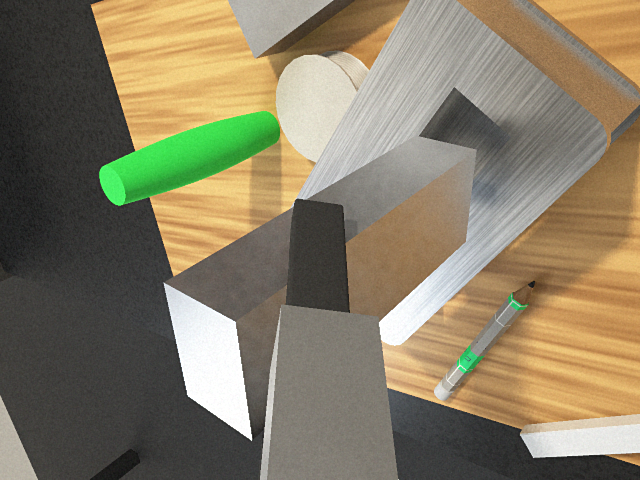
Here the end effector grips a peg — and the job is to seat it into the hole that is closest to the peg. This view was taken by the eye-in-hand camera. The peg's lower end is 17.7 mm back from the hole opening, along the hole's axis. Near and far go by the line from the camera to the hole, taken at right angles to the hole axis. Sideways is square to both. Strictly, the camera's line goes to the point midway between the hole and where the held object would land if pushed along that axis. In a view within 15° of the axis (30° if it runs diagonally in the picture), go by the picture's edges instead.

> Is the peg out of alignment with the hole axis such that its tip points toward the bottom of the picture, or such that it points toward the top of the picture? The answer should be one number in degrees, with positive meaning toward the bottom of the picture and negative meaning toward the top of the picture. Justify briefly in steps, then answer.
Tip at (441, 189)
50 mm back along its center line: (360, 249)
If it were straight, that would be at (363, 244)
The difference has a component of 3.2 px toward the bottom of the picture
At about 3.33 px/mm, that's 3.2 / 3.33 = 1.0 mm
Its tail end leans asin(1.0 / 50) = 1° that way, so its tip points toward the top of the picture
Final answer: -1
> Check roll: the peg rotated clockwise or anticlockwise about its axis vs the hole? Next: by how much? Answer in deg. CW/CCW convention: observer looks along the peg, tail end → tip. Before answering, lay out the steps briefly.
Across its tip, its midline runs from (412, 181) to (470, 197)
Matched to the hole, that would run from (417, 167) to (464, 211)
So it's rolled about 31° anticlockwise
Final answer: anticlockwise, 31 degrees
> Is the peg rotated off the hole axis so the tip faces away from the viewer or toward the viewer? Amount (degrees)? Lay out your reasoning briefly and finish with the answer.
If it were straight, the peg would be seen about 34° from end-on
It's seen about 36° from end-on
Its tail end leans 36 - 34 = 2° away from the viewer, so its tip points toward the viewer
Final answer: toward, 2 degrees
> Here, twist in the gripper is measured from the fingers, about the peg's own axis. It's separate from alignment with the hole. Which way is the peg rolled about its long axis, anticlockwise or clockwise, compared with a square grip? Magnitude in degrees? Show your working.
Across its tip, its midline runs from (412, 181) to (470, 197)
Square in the fingers, that would run from (413, 175) to (469, 203)
So it's rolled about 12° anticlockwise
Final answer: anticlockwise, 12 degrees
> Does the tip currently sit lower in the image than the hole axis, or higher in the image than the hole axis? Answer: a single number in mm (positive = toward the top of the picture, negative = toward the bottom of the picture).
-9.8
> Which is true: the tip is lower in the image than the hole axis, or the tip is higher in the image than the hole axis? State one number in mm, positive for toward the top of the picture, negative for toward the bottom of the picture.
-9.8
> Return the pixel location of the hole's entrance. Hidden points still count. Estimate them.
(450, 151)
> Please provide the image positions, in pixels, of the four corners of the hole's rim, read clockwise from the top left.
(454, 86), (511, 137), (447, 209), (399, 163)
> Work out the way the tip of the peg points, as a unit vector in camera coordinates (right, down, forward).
[0.63, -0.42, 0.66]
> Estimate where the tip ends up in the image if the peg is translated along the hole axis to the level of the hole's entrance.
(462, 174)
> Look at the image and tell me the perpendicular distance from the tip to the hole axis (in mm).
9.9 mm
